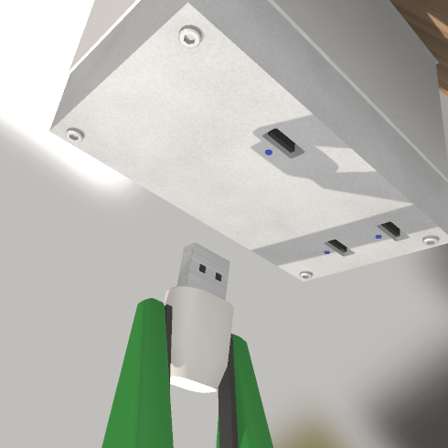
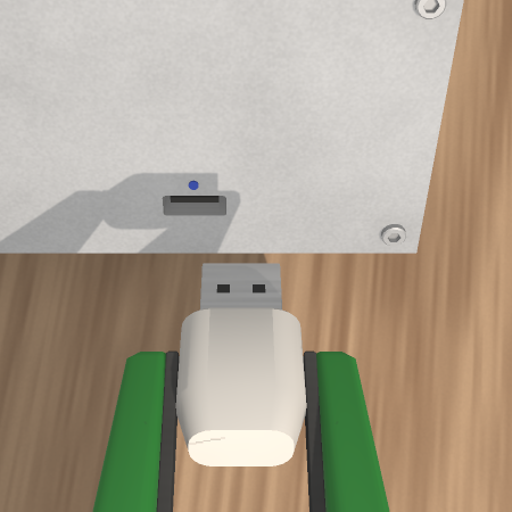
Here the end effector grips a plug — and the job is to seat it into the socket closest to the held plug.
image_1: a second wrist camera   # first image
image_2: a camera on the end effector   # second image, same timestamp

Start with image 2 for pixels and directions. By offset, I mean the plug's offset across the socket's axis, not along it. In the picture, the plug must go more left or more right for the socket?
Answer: More left
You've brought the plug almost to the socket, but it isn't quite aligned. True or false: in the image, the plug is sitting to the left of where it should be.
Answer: False
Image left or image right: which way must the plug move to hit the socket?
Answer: Image left
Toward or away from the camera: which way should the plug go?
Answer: Away from the camera
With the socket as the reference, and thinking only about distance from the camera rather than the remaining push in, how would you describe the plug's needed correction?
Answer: Further from the camera
